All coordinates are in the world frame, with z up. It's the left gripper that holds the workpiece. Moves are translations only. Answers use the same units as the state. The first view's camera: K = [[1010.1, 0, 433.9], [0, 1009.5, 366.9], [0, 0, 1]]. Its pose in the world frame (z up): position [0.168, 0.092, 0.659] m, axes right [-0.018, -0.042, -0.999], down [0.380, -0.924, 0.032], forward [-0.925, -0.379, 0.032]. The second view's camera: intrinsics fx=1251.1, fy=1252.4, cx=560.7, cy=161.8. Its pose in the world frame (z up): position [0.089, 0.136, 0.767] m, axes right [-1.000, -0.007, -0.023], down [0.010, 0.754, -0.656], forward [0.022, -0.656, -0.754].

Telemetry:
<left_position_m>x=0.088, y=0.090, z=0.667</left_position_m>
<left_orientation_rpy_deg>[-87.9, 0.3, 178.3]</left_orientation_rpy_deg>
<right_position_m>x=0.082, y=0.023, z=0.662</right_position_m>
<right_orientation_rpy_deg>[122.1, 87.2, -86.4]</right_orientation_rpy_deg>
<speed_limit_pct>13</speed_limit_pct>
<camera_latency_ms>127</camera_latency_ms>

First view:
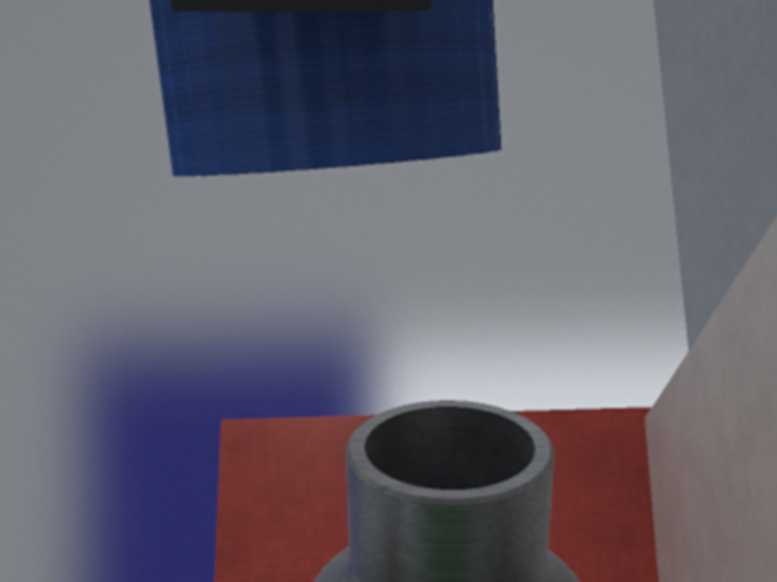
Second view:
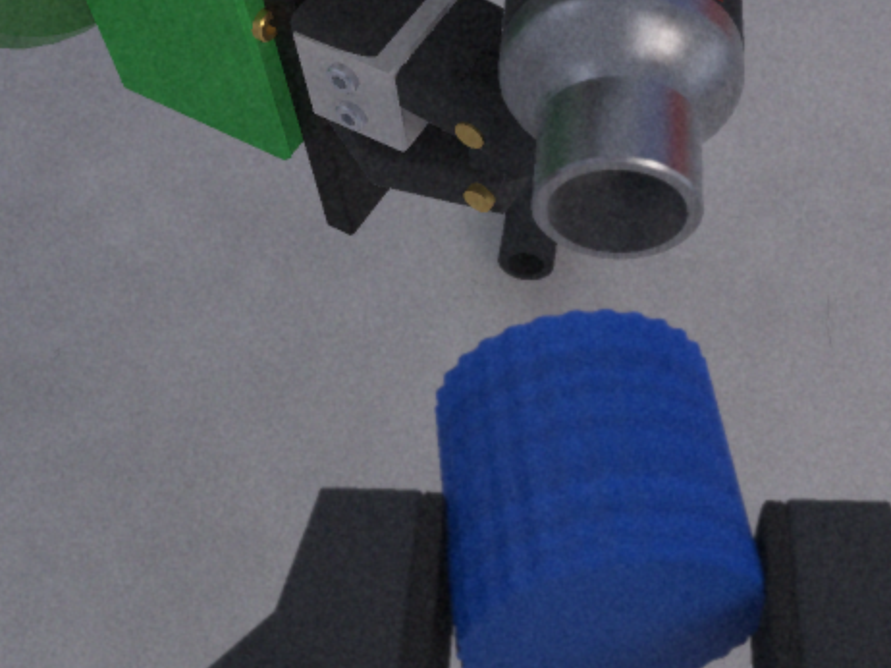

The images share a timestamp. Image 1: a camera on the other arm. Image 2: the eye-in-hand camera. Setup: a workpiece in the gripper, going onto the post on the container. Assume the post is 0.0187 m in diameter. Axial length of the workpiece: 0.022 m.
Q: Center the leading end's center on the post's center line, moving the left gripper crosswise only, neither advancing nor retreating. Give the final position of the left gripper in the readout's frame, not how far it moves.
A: x=0.084, y=0.090, z=0.658

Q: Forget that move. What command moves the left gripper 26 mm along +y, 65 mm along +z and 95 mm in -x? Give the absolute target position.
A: x=-0.007, y=0.116, z=0.732
